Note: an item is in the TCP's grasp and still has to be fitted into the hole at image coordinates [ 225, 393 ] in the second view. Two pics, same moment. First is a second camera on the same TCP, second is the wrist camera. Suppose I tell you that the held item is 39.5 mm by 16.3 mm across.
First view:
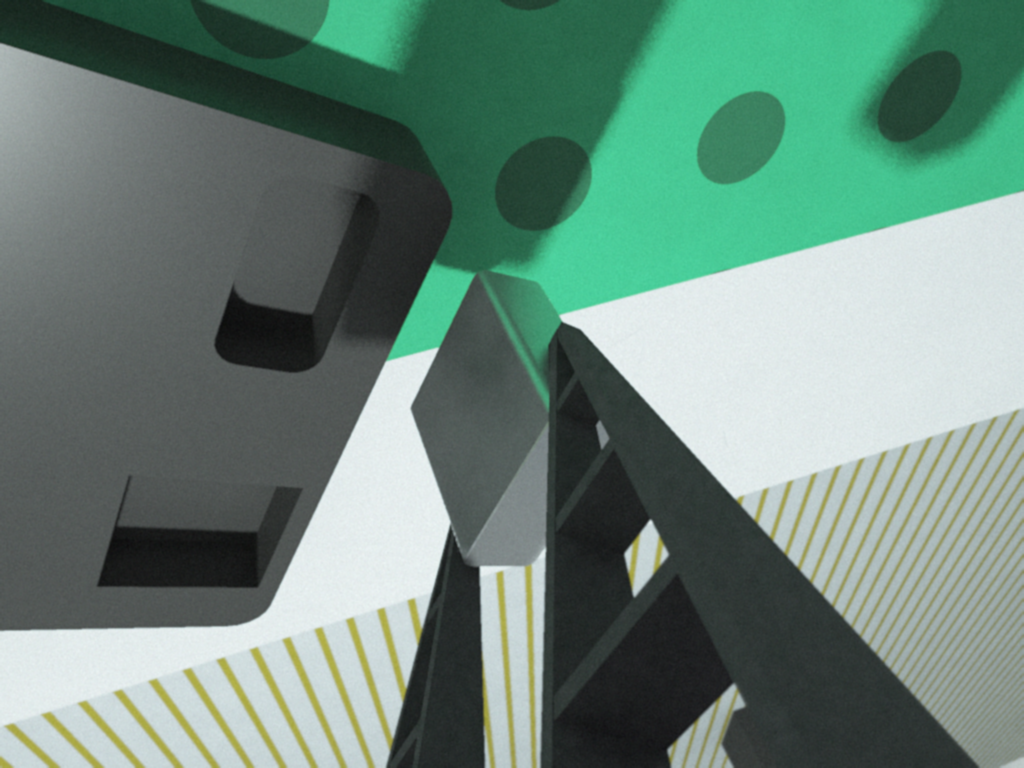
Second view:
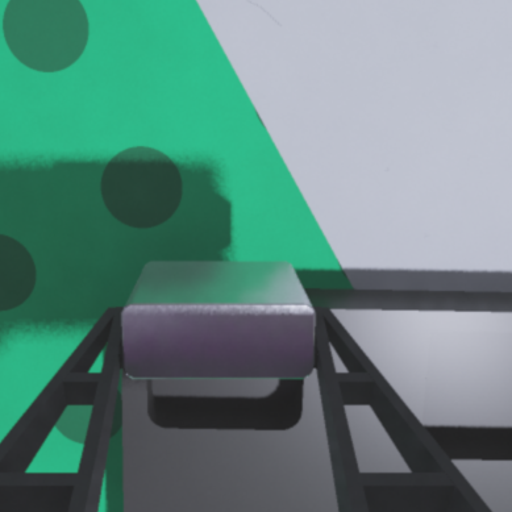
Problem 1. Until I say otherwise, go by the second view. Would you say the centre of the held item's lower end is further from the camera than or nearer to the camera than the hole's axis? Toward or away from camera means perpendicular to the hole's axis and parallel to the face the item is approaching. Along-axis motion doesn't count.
Nearer
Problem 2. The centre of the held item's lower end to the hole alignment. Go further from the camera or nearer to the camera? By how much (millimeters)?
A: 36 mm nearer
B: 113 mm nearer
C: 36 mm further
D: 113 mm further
C
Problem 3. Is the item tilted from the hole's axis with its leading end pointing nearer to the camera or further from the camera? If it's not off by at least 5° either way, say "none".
none
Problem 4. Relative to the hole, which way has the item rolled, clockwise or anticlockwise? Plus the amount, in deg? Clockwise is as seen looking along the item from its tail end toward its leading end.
Anticlockwise, 1°
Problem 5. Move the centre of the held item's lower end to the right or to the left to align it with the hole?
Right
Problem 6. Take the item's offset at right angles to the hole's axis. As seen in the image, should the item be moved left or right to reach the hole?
Right
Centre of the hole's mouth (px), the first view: [295, 283]
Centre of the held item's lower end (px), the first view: [473, 350]
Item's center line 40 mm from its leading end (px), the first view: [537, 486]
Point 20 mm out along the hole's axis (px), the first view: [310, 342]
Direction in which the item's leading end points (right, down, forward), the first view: [-0.32, -0.65, 0.69]
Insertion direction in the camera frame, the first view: [-0.32, -0.65, 0.69]
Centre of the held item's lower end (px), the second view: [218, 290]
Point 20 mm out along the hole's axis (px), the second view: [225, 421]
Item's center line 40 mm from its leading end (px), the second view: [218, 337]
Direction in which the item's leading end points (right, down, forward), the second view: [0.00, -0.23, 0.97]
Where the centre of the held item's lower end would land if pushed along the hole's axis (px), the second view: [218, 276]
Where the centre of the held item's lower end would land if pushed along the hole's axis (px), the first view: [452, 305]
